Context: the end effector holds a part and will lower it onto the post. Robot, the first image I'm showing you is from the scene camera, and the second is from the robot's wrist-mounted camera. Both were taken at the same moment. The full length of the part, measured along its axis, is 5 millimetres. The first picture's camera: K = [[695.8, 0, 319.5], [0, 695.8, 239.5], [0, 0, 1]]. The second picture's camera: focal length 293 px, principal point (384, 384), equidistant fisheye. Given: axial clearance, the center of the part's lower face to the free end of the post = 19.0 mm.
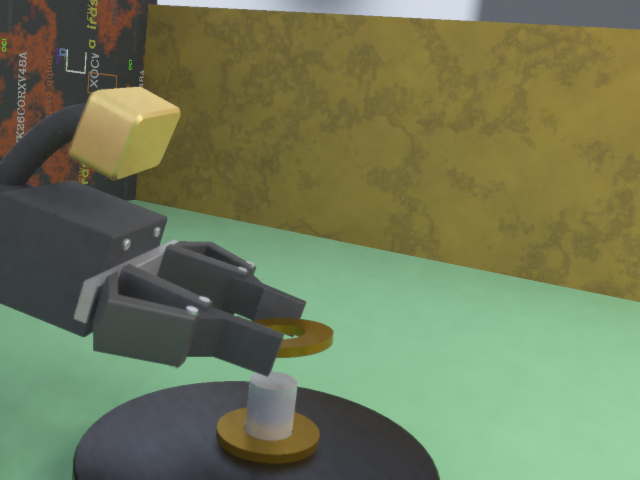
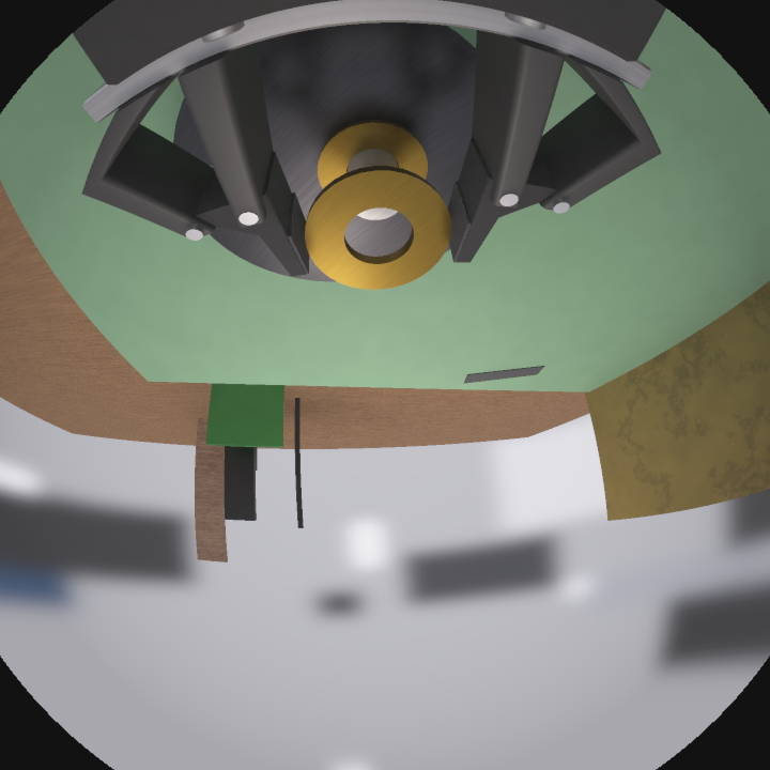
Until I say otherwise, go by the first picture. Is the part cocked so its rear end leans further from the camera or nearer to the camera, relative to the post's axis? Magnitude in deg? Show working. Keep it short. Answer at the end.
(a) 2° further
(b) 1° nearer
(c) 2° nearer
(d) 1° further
Leading end at (280, 341)
10 mm back along its center line: (280, 319)
If it were straight, that would be at (282, 320)
The difference has a component of 0.3 px further from the camera
At about 0.68 px/mm, that's 0.3 / 0.68 = 0.4 mm
Its rear end leans asin(0.4 / 10) = 2° that way, so its leading end points nearer to the camera
Final answer: a
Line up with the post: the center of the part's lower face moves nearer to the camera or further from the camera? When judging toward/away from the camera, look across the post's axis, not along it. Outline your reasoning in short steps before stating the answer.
The first picture: leading end at (280, 341), post at (273, 380)
The second picture: leading end at (378, 230), post at (376, 197)
Let g be the gap along the axis, d the offset away from the first picture's camera, and s the offset to the right in the first picture
s ≈ 1.1 mm
In the first picture it looks 17.2 mm out along the axis: 0.92 g + 0.38 d = 17.2
In the second picture it looks -0.8 mm across the axis (right is positive): 0.99 d + 0.12 s = -0.8
Solving: g = 19.1 mm, d = -0.9 mm
Final answer: Further
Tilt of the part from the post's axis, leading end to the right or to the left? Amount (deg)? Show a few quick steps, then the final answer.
Leading end at (280, 341)
10 mm back along its center line: (280, 319)
If it were straight, that would be at (282, 320)
The difference has a component of 2.3 px to the left
At about 2.26 px/mm, that's 2.3 / 2.26 = 1.0 mm
Its rear end leans asin(1.0 / 10) = 6° that way, so its leading end points to the right
Final answer: 6° right
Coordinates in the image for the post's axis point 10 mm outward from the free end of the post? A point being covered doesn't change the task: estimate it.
(276, 359)
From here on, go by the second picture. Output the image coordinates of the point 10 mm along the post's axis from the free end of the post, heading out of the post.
(378, 212)
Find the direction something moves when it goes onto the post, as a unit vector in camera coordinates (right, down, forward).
[-0.08, -0.93, 0.36]
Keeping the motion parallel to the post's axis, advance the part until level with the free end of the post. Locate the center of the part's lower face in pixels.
(374, 200)
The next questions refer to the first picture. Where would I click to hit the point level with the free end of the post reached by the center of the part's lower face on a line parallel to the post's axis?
(276, 381)
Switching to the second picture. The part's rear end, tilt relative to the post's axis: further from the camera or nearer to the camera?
Nearer
